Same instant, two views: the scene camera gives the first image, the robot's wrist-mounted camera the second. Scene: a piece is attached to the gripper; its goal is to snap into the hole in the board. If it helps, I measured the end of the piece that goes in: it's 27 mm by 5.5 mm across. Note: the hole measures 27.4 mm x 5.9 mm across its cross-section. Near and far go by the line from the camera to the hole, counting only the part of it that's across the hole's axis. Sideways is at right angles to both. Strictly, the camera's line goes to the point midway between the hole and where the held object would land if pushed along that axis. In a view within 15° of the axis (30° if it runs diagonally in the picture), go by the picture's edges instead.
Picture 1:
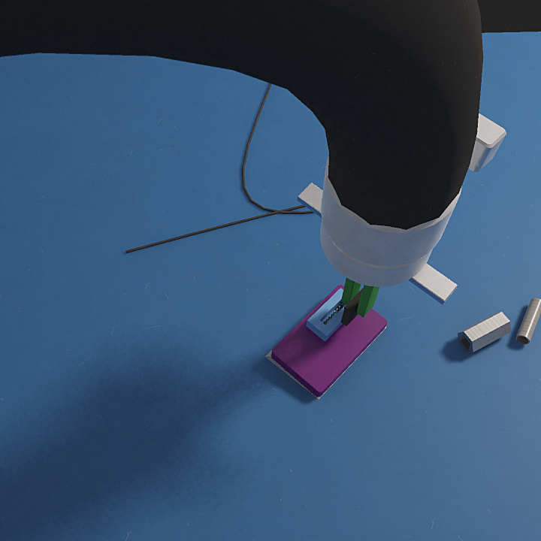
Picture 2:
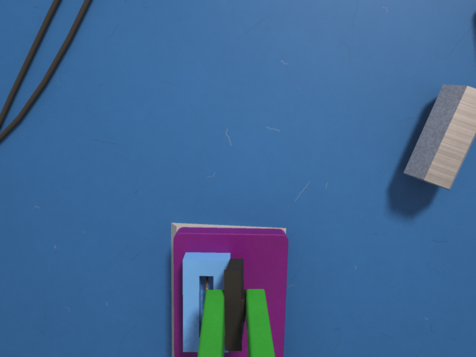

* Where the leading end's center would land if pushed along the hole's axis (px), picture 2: (237, 289)
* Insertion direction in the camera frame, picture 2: [-0.01, -0.14, 0.99]
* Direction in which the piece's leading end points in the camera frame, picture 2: [0.08, -0.04, 1.00]
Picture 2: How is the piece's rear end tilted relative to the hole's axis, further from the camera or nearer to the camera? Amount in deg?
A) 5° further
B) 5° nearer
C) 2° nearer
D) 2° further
B
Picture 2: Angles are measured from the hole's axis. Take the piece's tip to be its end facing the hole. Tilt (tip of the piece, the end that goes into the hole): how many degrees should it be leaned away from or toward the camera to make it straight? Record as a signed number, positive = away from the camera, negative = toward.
-5°
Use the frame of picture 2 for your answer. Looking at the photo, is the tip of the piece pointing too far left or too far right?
It's pointing too far right.
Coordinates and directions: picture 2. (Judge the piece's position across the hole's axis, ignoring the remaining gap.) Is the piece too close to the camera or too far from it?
Too close
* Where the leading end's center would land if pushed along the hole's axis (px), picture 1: (353, 315)
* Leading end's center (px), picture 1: (353, 314)
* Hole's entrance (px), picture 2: (206, 307)
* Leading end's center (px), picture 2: (237, 290)
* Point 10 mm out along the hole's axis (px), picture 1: (336, 305)
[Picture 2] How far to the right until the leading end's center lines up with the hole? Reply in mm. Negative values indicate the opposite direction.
-12.4
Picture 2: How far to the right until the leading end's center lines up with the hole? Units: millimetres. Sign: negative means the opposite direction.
-12.4
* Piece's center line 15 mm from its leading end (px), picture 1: (357, 302)
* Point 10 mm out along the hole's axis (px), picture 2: (204, 319)
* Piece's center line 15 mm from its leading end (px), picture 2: (234, 305)
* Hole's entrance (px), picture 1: (333, 311)
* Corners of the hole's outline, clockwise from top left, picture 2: (199, 275), (213, 276), (212, 337), (198, 337)
